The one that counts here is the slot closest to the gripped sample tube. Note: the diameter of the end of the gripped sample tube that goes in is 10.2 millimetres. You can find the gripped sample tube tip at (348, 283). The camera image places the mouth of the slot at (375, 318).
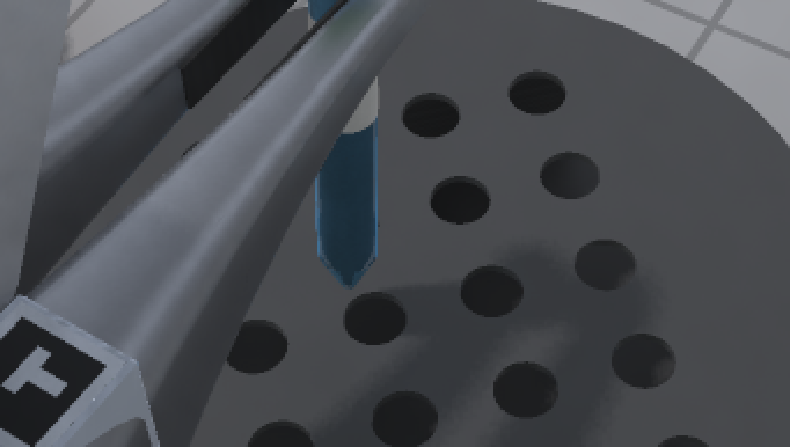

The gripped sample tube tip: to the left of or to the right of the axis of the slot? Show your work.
Lower end at (348, 283), slot at (375, 318)
Gap along the axis ≈ 8.9 mm
Pushed straight in, it lands at (351, 312)
Its miss has a component of 22.9 px left
Scale that way ≈ 5.67 px/mm
Offset = 22.9 / 5.67 = 4.0 mm
So: Left
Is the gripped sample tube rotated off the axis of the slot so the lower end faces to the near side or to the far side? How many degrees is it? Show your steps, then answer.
If it were straight, the gripped sample tube would be seen about 35° from end-on
It's seen about 38° from end-on
Its back end leans 38 - 35 = 3° to the far side, so its lower end points to the near side
So: 3° to the near side
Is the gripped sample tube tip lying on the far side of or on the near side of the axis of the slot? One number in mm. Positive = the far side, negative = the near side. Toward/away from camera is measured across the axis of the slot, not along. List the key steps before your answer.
Lower end at (348, 283), slot at (375, 318)
Gap along the axis ≈ 8.9 mm
Pushed straight in, it lands at (351, 312)
Its miss has a component of 8.3 px to the far side
Scale that way ≈ 4.68 px/mm
Offset = 8.3 / 4.68 = 1.8 mm
So: 1.8
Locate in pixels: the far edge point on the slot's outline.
(372, 292)
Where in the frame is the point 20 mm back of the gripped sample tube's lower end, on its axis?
(347, 208)
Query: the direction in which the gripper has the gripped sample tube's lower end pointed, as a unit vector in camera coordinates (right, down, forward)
[-0.06, 0.67, 0.74]
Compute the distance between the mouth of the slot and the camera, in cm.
32.7 cm
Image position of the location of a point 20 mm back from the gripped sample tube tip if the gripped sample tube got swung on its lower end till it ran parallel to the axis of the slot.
(341, 213)
